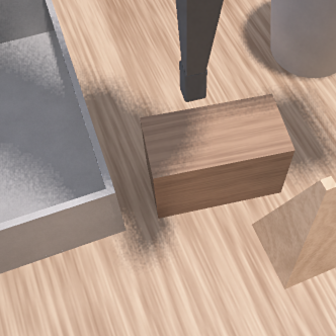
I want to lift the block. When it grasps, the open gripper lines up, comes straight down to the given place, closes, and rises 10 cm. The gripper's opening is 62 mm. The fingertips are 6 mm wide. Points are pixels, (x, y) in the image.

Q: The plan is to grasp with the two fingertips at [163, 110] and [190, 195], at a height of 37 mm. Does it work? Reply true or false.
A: true
